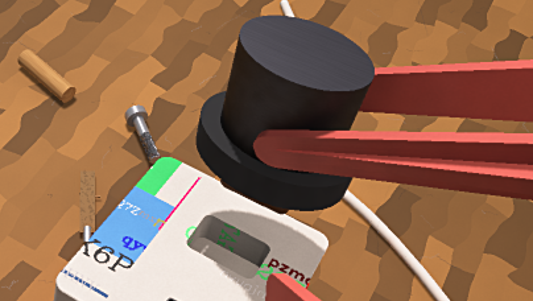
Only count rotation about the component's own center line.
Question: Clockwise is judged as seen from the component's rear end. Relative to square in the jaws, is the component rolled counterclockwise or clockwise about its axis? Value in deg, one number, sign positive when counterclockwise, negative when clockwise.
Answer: 0.0
